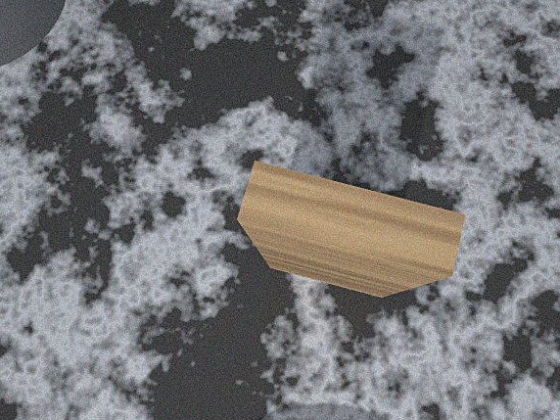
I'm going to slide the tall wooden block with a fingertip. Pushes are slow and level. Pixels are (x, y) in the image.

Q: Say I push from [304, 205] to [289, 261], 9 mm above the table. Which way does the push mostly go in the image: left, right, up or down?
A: down

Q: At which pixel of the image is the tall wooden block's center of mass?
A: [337, 249]

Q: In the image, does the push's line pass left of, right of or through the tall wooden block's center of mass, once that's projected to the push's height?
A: Left of it

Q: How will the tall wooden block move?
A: It slides, and turns counterclockwise by about 30° (seen from above).
